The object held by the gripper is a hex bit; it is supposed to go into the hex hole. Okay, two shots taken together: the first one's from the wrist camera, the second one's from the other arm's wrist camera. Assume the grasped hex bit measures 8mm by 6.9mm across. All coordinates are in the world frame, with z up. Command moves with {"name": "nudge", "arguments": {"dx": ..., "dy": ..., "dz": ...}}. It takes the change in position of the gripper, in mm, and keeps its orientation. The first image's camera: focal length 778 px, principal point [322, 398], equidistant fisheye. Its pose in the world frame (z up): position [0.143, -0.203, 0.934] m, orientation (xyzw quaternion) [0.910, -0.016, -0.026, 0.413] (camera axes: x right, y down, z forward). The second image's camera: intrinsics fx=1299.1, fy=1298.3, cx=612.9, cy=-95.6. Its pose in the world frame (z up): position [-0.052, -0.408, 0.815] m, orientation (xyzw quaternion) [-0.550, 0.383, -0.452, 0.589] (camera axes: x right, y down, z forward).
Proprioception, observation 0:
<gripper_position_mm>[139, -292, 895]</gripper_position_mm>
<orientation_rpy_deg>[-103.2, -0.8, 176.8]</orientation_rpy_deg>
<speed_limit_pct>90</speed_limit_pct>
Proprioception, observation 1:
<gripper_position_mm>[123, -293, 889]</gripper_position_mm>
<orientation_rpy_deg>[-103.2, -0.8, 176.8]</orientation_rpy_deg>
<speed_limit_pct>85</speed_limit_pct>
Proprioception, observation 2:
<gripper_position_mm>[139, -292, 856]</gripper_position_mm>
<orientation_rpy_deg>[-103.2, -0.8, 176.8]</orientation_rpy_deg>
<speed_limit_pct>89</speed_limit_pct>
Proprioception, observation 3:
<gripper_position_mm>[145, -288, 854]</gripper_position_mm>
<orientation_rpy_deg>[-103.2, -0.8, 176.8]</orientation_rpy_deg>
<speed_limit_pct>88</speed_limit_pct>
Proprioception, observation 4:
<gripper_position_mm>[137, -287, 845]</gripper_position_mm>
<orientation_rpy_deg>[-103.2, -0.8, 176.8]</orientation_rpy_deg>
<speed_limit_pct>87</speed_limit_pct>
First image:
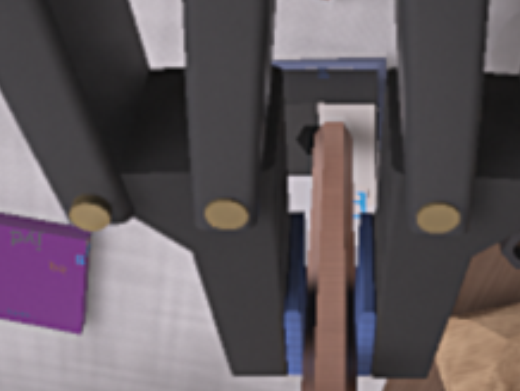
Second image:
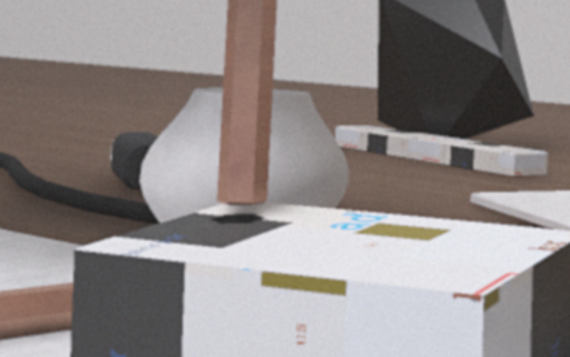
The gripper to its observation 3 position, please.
{"name": "nudge", "arguments": {"dx": 8, "dy": -1, "dz": 9}}
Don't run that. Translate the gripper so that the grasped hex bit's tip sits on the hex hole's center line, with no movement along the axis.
{"name": "nudge", "arguments": {"dx": -4, "dy": -2, "dz": 0}}
